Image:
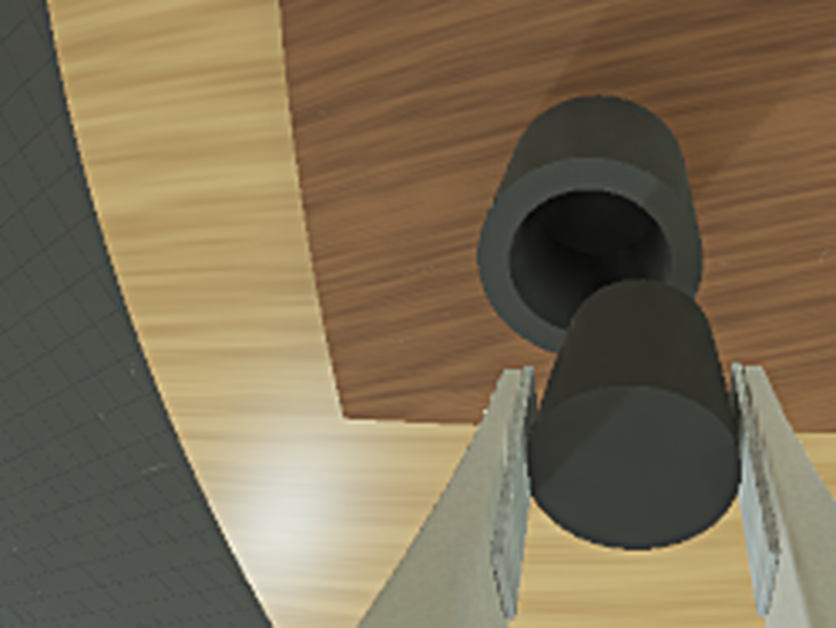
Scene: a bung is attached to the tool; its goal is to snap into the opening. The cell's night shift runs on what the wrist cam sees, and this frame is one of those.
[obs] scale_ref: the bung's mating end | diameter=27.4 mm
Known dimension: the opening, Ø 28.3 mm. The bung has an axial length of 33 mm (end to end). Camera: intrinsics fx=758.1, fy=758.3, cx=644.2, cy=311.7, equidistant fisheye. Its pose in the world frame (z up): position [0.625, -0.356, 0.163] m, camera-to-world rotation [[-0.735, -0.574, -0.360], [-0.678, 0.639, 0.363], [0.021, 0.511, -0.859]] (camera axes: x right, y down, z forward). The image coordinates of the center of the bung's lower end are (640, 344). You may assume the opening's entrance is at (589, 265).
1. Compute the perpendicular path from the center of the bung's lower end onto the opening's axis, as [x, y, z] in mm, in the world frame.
[13.1, -1.5, 0.0]
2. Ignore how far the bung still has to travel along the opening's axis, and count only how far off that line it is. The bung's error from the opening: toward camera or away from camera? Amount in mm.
Away from camera, 9.6 mm.
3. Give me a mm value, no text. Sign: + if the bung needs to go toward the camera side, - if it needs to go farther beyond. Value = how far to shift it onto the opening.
9.6
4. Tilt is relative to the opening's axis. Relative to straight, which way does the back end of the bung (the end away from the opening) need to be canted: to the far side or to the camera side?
Far side
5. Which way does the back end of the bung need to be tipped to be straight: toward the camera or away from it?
The back end needs to be tipped away from the camera.
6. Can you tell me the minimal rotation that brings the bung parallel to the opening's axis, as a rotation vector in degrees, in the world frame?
[1, -3, 0]
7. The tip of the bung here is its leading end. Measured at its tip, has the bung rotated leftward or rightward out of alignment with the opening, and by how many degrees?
Rightward, 3°
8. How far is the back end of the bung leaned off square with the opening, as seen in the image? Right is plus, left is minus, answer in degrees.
-3°
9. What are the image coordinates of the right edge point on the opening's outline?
(671, 267)
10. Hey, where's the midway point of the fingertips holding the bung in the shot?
(632, 397)
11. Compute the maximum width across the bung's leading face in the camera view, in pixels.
145 px
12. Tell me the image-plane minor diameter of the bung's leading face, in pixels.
123 px
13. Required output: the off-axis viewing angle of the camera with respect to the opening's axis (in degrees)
27 degrees
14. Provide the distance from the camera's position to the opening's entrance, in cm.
13.1 cm
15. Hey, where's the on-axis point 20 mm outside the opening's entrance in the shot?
(584, 326)
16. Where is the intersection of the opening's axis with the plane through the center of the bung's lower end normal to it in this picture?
(587, 293)
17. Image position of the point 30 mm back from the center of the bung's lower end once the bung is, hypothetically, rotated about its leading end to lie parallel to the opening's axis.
(644, 465)
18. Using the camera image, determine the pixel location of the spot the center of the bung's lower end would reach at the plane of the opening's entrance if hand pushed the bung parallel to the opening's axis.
(639, 314)
